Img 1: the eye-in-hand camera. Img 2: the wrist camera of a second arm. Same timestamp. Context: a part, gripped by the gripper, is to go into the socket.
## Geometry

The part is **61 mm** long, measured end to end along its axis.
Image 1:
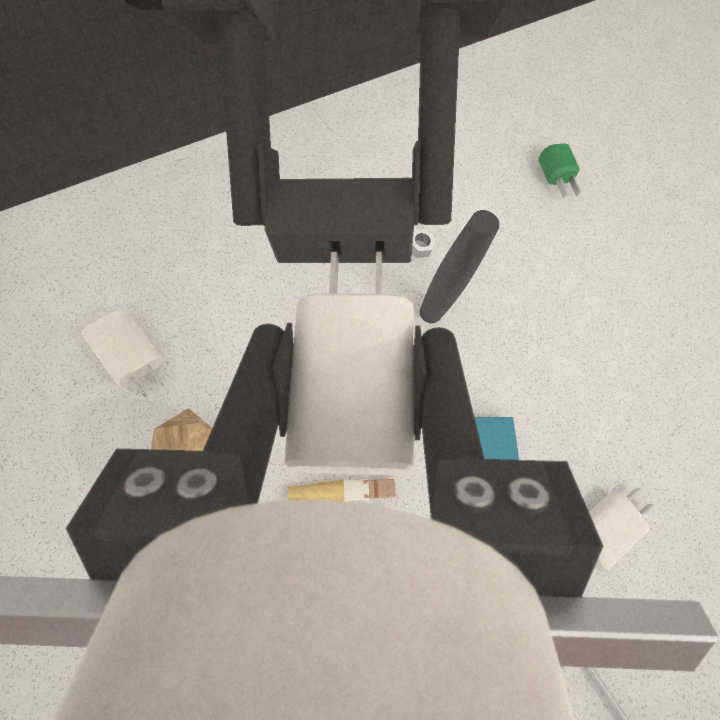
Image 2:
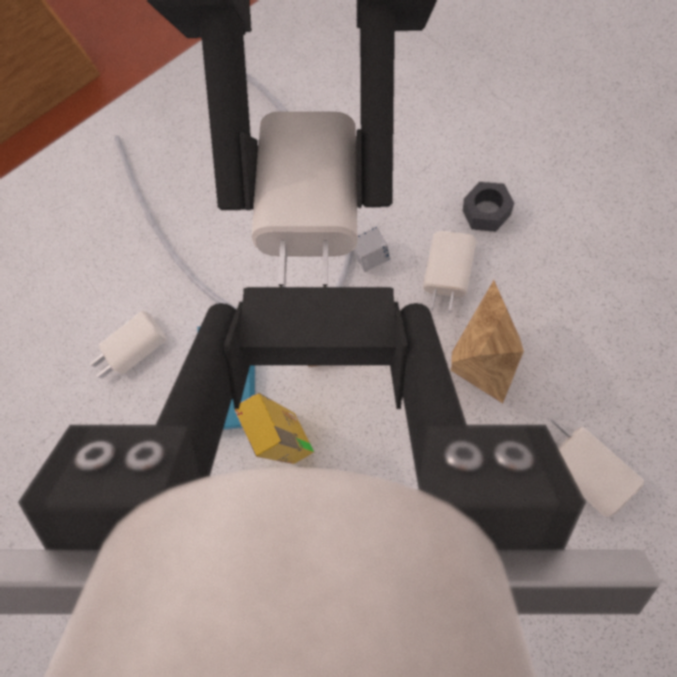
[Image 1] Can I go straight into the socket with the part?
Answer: Yes. It's lined up and straight, so guide it straight in.
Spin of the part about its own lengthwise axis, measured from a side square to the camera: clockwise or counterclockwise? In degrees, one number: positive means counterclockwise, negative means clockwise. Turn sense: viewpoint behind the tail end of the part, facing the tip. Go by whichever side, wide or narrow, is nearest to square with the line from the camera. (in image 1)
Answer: 5
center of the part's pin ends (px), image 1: (357, 256)
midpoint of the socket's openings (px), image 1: (357, 248)
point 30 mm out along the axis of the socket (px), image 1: (353, 345)
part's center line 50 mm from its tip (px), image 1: (350, 428)
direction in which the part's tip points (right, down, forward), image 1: [0.03, -0.95, 0.32]
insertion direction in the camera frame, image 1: [0.03, -0.94, 0.33]
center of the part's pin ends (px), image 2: (303, 290)
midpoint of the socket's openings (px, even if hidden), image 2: (303, 297)
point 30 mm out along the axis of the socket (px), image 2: (305, 210)
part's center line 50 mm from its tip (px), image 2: (307, 153)
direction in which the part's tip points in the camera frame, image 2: [0.00, 0.94, -0.34]
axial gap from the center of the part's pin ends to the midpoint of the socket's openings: 2.5 mm
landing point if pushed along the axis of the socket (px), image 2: (303, 297)
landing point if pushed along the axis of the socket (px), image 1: (357, 248)
